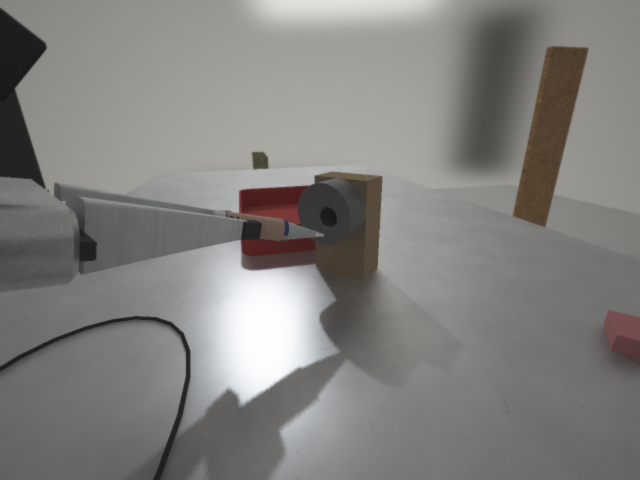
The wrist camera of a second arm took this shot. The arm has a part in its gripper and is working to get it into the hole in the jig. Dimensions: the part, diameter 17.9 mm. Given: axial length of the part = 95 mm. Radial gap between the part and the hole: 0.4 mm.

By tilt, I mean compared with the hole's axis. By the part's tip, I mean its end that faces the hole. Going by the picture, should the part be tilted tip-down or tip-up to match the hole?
tip-up

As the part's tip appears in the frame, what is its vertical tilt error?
Tip tilted down

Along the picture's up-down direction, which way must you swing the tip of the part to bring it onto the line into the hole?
Upward

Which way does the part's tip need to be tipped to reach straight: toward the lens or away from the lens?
Away from the lens, by 17°.

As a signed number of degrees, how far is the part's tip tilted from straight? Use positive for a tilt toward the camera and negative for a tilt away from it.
+17°

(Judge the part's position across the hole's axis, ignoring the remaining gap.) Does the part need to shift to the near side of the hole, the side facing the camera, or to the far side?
far

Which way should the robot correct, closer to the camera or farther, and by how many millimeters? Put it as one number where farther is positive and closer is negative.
+2.8 mm

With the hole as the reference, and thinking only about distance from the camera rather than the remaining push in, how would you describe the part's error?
Closer to the camera than the target

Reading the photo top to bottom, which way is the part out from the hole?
Toward the bottom

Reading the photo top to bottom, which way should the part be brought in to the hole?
Toward the top

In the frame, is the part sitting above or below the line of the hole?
Below
